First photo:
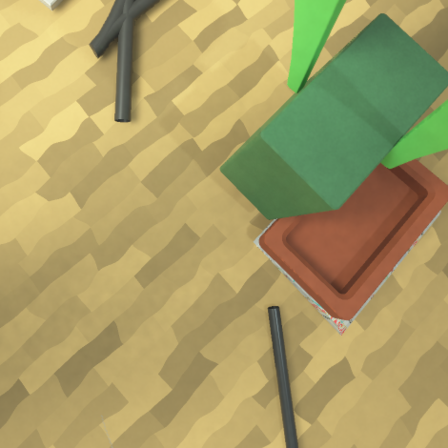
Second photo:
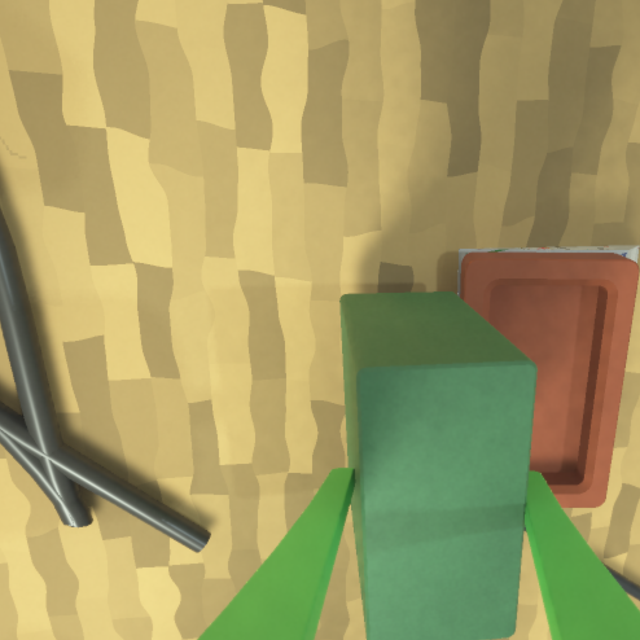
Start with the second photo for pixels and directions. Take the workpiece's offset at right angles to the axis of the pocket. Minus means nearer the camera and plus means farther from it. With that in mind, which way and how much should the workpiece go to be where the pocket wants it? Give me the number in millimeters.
+11 mm
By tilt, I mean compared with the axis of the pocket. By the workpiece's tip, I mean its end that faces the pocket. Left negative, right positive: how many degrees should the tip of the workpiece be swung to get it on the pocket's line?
8°
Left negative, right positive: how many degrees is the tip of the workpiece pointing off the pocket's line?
-8°
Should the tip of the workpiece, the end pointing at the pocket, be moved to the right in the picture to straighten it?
Yes
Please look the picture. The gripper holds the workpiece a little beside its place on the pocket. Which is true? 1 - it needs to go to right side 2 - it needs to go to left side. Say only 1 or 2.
1
